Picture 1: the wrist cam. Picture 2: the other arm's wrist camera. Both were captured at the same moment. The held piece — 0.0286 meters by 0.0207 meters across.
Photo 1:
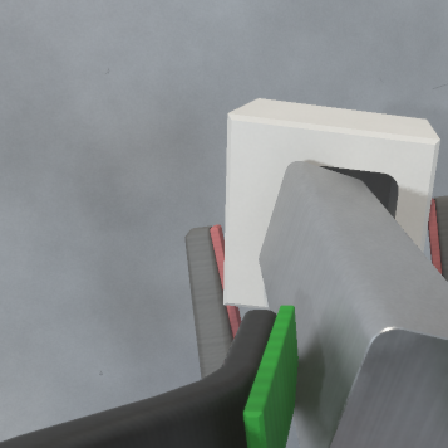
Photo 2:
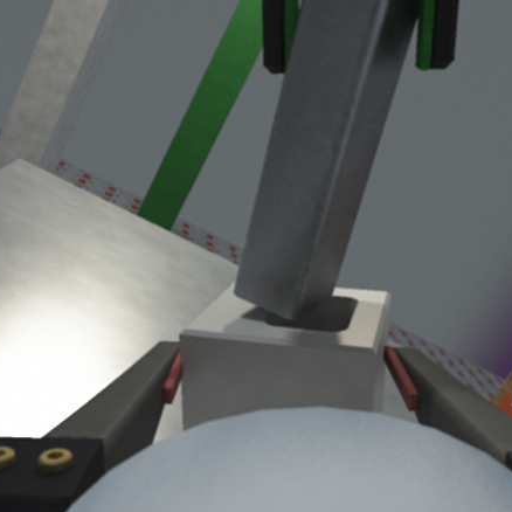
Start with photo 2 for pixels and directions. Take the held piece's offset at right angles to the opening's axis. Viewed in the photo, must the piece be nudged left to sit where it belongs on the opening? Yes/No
No
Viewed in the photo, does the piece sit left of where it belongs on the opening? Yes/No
Yes
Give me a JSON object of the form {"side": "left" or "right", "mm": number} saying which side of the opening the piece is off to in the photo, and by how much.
{"side": "left", "mm": 8.4}
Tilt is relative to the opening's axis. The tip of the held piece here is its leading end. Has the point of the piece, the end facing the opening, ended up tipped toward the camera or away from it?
Away from it
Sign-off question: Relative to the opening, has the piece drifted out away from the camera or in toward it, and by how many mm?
Out away from the camera, 3.0 mm
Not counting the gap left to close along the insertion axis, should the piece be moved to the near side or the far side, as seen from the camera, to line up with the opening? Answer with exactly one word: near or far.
near
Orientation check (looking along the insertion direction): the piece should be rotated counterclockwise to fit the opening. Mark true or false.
True
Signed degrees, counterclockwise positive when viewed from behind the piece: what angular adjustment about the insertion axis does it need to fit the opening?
+14
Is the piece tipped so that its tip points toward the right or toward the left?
Its tip points toward the left.
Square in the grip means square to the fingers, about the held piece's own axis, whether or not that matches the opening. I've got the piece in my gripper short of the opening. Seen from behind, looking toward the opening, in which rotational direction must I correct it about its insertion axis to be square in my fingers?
Counter-clockwise
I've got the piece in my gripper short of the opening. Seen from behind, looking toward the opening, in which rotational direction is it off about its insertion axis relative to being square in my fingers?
Clockwise
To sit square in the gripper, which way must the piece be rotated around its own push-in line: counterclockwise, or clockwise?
It must be rotated counterclockwise, by 21 degrees.
